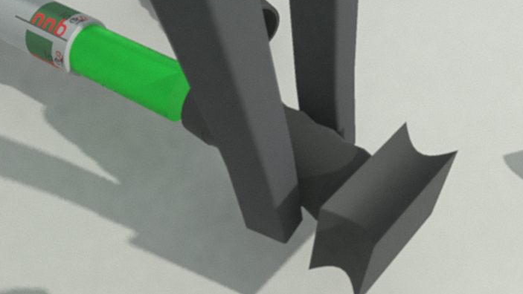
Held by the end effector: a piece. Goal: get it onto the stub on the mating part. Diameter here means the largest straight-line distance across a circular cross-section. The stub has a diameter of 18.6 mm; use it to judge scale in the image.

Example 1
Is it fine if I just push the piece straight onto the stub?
No. Swing the piece's back end 7 deg toward the top of the picture and 6 deg further from the camera, pivoting on its leading end. Move the piece 2.3 mm toward the bottom of the picture and 7.5 mm further from the camera. Then push it straight on.
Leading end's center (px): (207, 97)
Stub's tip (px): (184, 95)
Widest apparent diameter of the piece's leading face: 76 px
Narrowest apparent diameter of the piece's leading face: 38 px
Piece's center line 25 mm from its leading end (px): (272, 140)
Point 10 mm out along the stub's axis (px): (210, 107)
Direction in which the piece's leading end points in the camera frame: [-0.71, -0.47, 0.52]
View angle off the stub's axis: 63 deg
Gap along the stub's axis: 11.0 mm
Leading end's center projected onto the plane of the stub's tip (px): (178, 84)
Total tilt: 9 deg
